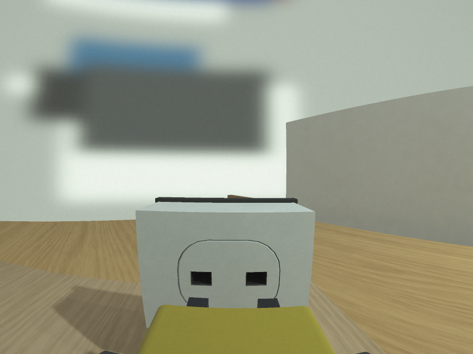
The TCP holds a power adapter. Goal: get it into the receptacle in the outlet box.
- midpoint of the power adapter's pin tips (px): [233, 303]
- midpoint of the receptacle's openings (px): [228, 279]
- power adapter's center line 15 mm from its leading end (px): [234, 330]
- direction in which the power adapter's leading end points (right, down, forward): [-0.03, -0.05, 1.00]
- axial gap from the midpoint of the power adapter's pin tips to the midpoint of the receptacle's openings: 2.02 cm
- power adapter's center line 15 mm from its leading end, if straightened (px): [233, 328]
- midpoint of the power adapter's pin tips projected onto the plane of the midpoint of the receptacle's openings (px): [232, 279]
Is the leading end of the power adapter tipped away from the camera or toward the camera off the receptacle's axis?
toward
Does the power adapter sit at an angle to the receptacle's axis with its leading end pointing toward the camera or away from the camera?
toward
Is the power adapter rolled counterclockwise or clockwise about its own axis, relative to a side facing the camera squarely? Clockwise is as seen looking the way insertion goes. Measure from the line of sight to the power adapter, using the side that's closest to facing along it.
clockwise
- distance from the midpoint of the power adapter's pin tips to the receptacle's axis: 0.15 cm
